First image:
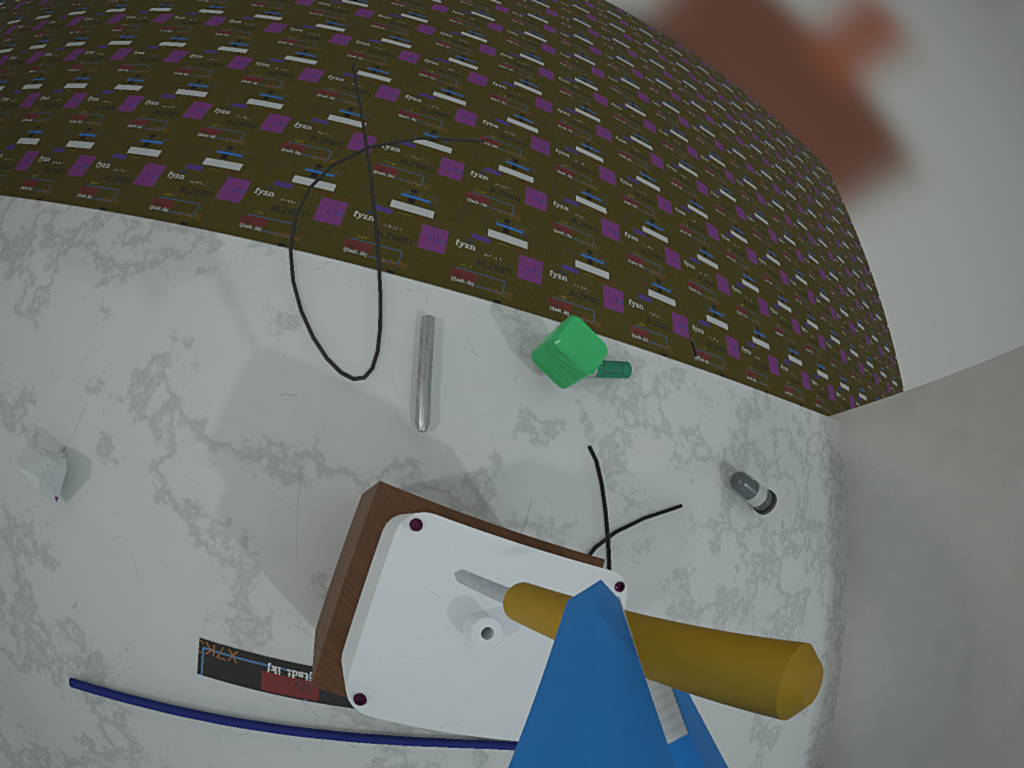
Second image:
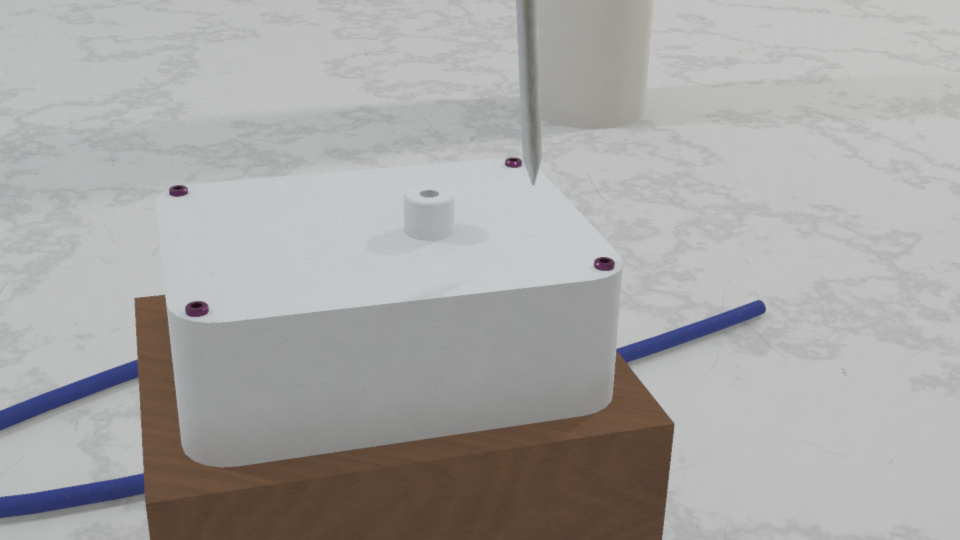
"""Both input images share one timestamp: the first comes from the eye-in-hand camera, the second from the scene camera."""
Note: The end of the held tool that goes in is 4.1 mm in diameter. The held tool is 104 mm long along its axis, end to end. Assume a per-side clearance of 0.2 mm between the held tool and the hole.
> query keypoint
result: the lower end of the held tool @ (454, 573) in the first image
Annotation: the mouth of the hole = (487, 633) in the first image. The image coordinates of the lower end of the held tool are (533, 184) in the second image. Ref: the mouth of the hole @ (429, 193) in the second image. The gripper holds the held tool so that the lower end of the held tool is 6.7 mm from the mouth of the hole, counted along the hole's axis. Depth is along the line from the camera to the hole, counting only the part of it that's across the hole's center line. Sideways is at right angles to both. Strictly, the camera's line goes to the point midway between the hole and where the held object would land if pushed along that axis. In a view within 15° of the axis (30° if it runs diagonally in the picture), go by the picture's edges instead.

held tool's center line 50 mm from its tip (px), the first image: (542, 610)
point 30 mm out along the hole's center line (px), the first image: (528, 657)
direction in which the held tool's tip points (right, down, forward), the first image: [-0.47, 0.24, 0.85]
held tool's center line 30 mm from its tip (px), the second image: (527, 43)
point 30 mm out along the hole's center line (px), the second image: (429, 59)
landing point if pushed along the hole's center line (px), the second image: (532, 214)
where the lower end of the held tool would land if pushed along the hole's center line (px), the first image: (448, 570)
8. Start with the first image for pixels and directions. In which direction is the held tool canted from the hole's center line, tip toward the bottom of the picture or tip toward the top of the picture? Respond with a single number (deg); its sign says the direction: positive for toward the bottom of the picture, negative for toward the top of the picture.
-1
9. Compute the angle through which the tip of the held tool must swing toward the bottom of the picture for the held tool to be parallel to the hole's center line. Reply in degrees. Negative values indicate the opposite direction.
1
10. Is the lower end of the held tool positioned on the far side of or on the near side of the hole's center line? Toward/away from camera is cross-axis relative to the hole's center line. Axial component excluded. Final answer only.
near side
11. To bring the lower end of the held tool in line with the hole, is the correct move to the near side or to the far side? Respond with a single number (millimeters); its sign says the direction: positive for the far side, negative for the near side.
21.3
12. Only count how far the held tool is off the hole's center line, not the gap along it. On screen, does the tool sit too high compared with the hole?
Yes
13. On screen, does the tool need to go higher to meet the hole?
No
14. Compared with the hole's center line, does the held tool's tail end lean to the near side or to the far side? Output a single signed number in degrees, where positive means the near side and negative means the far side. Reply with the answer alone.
-4
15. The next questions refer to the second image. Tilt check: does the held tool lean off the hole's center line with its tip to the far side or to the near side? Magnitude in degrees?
near side, 1°
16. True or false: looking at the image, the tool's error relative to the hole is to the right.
True
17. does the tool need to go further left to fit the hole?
yes
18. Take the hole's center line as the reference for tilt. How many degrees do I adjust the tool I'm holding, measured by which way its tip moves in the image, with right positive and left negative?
-4°
